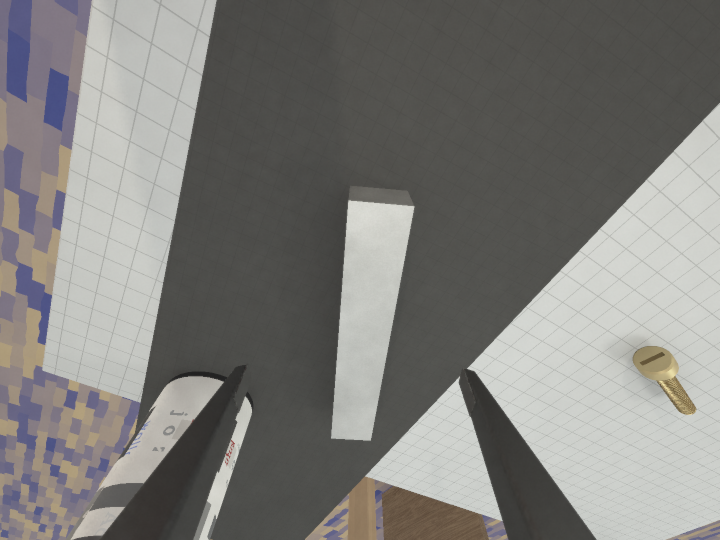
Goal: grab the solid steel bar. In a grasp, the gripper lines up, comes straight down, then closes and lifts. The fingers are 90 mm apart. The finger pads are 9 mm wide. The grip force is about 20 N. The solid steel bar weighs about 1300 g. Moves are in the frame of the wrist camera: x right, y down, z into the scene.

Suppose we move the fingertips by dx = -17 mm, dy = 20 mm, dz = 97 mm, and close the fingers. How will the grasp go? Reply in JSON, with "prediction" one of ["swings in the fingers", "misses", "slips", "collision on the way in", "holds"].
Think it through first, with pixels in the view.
Open fingertips: (273, 355) and (395, 357)
Their height above the table: 6 mm
Way in: clear.
The fingers overlap it by 19 mm from their tips.
Width at the pads: 34 mm
Once gripped, the pads press on it about 10° from head-on.
Weight: about 1300 g
Center of mass: (362, 337), 25 mm horizontally from the middle of where it's gripped
That's more twist than the pads can resist.
Answer: {"prediction": "swings in the fingers"}
